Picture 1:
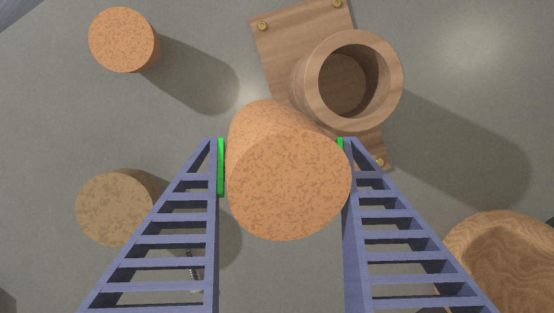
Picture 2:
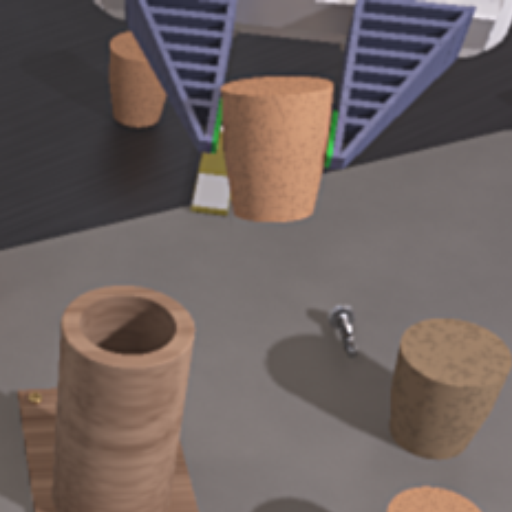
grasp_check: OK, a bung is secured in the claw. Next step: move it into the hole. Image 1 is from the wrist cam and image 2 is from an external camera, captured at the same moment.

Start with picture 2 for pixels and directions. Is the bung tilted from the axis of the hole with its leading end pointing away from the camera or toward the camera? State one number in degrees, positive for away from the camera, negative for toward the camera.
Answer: -17.9
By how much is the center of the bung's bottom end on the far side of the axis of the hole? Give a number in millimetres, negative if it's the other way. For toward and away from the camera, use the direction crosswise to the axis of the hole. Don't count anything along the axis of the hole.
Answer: 15.3
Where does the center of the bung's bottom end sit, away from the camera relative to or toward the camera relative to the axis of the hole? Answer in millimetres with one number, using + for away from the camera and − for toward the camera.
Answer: 15.3
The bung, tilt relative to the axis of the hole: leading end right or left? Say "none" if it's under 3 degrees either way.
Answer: right
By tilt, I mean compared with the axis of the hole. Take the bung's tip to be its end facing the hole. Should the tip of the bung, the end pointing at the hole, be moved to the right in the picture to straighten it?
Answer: No
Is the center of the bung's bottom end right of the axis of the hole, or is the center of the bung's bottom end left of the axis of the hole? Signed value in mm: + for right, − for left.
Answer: 34.8
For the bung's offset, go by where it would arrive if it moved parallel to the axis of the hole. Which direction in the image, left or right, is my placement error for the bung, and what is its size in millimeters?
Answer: Right, 34.8 mm
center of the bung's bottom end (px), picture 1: [264, 133]
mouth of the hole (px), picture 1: [354, 81]
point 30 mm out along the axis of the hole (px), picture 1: [380, 77]
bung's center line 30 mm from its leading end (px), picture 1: [288, 183]
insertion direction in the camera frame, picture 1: [-0.07, -0.14, 0.99]
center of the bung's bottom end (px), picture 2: [273, 212]
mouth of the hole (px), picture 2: [128, 324]
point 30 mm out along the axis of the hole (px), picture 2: [137, 233]
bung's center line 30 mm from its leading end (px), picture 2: [276, 96]
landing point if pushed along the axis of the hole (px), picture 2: [255, 307]
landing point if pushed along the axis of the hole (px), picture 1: [261, 126]
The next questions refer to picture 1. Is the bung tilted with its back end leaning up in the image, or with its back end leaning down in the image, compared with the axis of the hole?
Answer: down
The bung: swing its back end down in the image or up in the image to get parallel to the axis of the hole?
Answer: up
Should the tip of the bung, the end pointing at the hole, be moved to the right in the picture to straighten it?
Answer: Yes
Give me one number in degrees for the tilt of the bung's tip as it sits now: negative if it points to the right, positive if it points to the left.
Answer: +8.2°
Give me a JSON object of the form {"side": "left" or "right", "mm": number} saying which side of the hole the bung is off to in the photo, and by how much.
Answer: {"side": "left", "mm": 34.4}
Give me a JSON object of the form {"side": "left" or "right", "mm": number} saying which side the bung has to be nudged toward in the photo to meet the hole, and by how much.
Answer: {"side": "right", "mm": 34.4}
